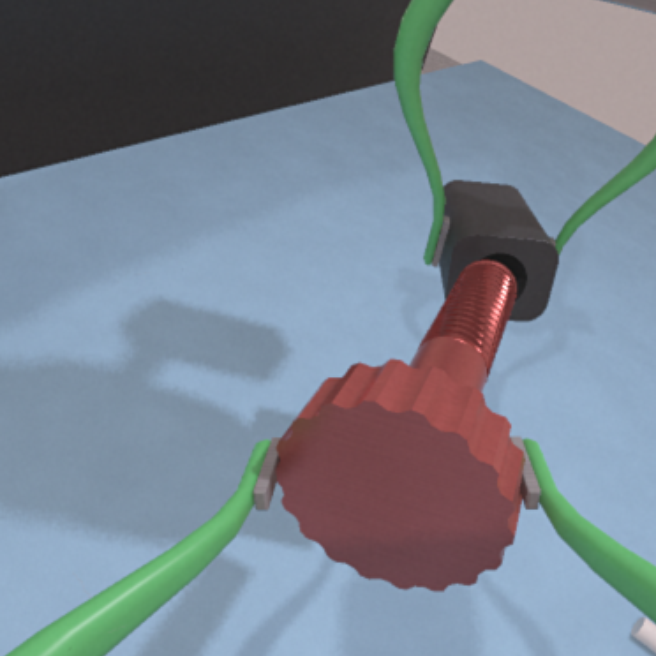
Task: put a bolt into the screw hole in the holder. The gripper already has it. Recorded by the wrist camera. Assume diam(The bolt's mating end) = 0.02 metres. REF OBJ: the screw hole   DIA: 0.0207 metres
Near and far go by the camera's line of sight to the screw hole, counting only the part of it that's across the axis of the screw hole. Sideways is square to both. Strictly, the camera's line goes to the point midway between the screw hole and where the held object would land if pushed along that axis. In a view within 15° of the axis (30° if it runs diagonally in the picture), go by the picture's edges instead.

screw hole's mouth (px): [497, 281]
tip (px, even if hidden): [486, 287]
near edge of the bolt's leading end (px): [478, 262]
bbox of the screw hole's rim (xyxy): [467, 253, 526, 308]
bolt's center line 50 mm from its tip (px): [451, 366]
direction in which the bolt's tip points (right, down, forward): [0.31, -0.54, 0.78]
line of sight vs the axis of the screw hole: 25°
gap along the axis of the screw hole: 15 mm
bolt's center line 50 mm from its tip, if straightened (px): [512, 368]
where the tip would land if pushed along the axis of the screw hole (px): [481, 270]
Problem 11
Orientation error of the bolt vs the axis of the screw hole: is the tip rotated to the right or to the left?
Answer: right
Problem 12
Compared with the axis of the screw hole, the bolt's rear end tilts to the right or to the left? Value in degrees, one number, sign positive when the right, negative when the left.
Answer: -17
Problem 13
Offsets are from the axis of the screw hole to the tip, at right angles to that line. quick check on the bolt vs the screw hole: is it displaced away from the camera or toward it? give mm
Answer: toward the camera, 6 mm
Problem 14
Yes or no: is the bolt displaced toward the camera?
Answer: Yes
